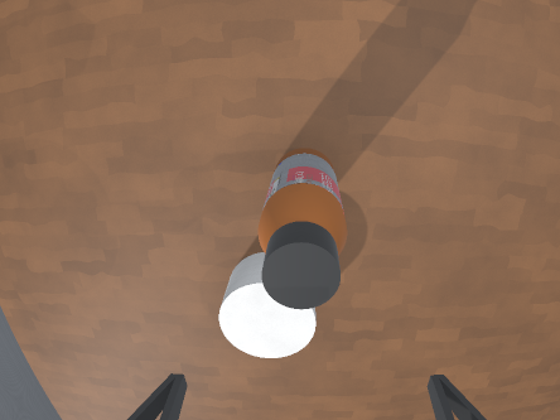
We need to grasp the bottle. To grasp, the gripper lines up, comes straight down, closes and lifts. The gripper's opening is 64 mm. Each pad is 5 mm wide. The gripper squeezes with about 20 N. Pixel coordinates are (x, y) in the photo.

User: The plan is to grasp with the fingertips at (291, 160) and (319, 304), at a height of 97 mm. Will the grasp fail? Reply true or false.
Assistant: false
